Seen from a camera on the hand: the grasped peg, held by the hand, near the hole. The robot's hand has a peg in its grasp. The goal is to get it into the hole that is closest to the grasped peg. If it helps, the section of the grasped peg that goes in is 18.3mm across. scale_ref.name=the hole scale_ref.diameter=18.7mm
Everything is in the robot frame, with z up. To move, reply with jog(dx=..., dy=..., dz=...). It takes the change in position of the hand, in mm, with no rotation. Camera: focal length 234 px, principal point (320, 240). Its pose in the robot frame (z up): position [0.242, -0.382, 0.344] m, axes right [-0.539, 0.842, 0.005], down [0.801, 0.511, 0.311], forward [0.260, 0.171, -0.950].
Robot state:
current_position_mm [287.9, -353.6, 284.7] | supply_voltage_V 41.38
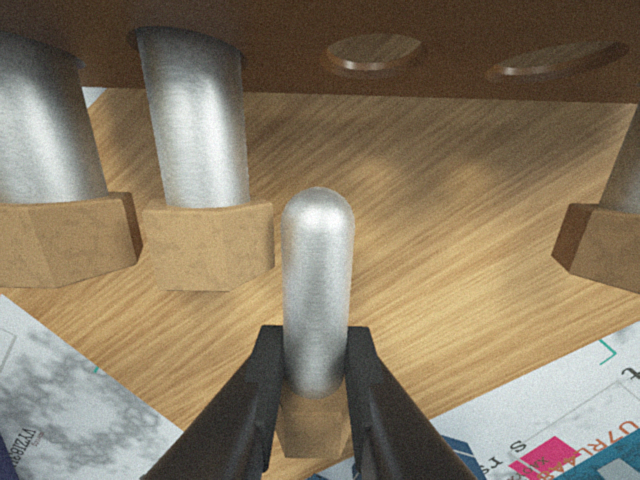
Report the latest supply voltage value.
41.38 V
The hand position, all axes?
[287.9, -353.6, 284.7]
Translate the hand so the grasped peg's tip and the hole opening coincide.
jog(dx=-27.4, dy=-4.5, dz=-0.7)
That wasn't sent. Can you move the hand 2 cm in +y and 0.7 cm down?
jog(dx=0.0, dy=20.0, dz=-7.0)
